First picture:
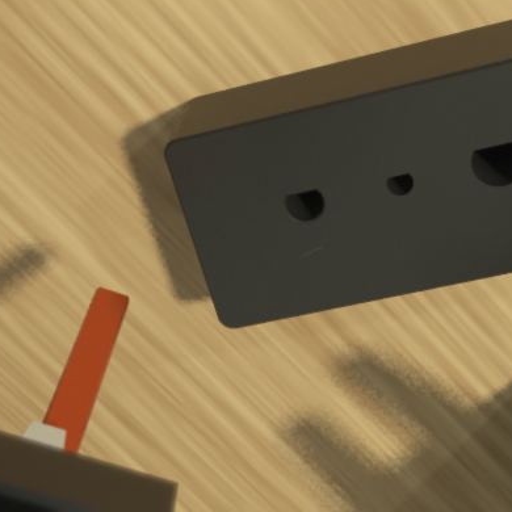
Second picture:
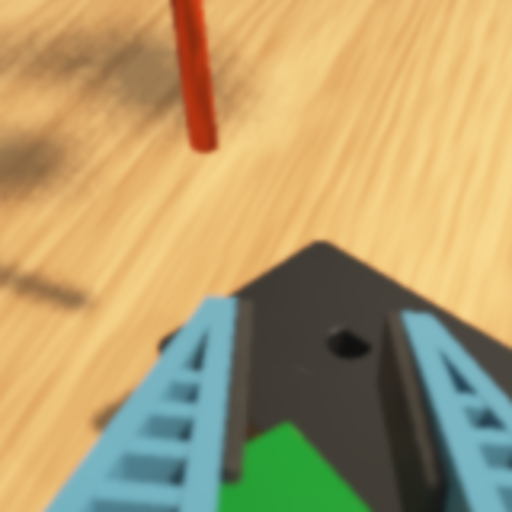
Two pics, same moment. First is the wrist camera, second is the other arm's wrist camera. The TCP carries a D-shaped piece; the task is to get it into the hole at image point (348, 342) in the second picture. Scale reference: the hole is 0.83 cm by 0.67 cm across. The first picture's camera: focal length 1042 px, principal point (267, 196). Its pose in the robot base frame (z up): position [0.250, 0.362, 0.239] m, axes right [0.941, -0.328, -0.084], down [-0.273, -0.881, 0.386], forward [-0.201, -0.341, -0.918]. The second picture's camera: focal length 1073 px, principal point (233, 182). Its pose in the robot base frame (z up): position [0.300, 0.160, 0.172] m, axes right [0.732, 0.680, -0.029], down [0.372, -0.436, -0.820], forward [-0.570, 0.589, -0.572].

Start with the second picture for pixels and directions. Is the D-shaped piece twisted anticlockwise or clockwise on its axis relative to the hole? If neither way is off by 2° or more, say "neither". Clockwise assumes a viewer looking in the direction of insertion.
clockwise

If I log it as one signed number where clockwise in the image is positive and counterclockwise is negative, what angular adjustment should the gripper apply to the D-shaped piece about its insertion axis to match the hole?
-35°

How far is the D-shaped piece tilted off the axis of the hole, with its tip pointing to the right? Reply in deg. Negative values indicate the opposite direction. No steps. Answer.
3

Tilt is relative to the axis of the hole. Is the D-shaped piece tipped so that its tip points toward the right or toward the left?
Its tip points toward the right.

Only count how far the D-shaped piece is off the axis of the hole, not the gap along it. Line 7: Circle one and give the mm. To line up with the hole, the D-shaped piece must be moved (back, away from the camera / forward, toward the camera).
Forward, toward the camera, 27.1 mm

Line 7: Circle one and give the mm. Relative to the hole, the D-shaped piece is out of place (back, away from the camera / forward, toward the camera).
Back, away from the camera, 27.1 mm

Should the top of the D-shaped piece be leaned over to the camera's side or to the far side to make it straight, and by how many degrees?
To the far side, 3 degrees.

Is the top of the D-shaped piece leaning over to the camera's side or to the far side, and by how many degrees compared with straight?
To the camera's side, 3 degrees.
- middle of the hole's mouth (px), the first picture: (304, 204)
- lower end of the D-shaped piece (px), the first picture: (111, 298)
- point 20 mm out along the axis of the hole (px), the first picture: (299, 243)
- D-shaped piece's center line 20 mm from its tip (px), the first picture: (89, 357)
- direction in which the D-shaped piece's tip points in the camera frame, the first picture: [0.07, -0.45, 0.89]
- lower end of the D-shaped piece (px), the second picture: (207, 143)
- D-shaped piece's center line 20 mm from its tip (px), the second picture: (196, 55)
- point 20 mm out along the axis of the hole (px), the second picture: (352, 259)
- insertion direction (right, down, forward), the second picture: [0.03, 0.82, 0.57]
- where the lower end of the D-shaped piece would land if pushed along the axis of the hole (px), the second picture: (212, 253)
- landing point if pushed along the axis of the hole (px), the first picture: (138, 240)

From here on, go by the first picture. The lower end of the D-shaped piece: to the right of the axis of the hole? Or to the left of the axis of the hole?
left

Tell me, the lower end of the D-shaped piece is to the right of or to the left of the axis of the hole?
left
